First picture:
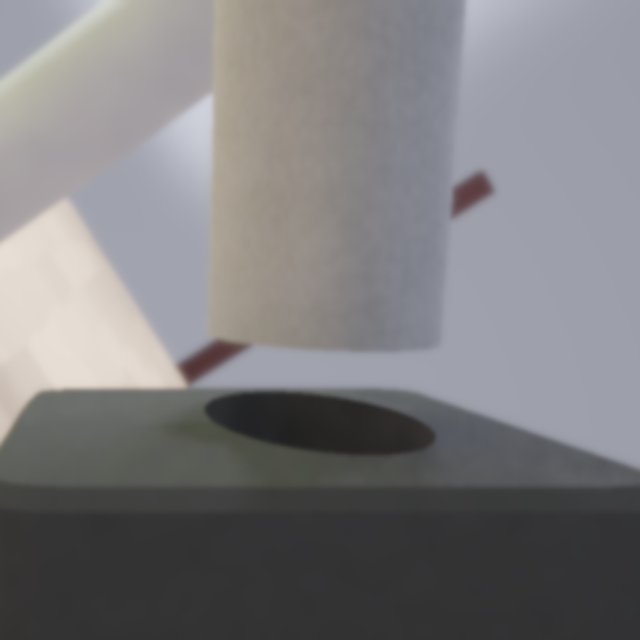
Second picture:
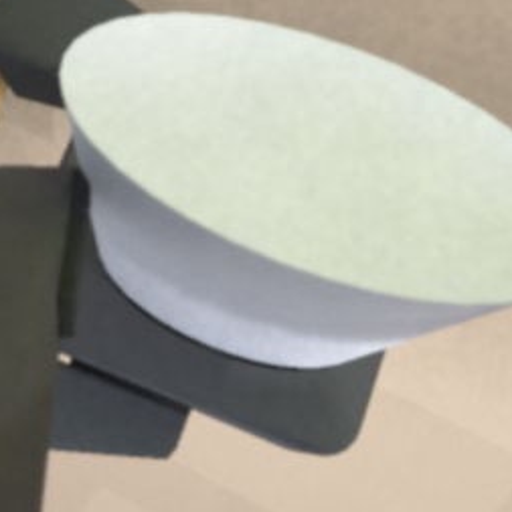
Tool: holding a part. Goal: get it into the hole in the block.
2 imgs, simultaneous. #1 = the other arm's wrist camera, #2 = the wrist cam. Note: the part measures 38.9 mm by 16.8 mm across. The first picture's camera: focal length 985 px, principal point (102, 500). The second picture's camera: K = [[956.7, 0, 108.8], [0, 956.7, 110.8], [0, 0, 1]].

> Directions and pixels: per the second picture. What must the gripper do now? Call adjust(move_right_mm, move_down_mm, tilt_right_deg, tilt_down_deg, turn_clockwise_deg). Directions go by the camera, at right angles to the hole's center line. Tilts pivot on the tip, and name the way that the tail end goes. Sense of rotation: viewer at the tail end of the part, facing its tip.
adjust(0.0, 0.0, 0, 0, 0)
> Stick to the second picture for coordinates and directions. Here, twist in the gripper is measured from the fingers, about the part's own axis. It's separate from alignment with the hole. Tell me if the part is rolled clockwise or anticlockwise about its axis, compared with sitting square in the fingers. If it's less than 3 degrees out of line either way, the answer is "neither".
clockwise
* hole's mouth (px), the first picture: (308, 415)
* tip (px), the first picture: (312, 335)
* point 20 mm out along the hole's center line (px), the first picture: (319, 165)
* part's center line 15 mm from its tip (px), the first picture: (320, 143)
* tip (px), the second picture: (230, 287)
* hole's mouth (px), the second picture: (226, 293)
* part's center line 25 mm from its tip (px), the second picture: (249, 256)
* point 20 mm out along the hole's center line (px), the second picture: (240, 272)
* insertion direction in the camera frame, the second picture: [0.03, 0.31, 0.95]
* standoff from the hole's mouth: 7 mm
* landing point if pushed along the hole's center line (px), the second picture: (226, 293)
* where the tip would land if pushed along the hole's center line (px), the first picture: (308, 415)
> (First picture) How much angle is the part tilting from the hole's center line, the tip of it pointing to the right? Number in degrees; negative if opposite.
0
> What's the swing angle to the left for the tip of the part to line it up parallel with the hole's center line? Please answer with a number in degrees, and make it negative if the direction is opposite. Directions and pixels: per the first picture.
0
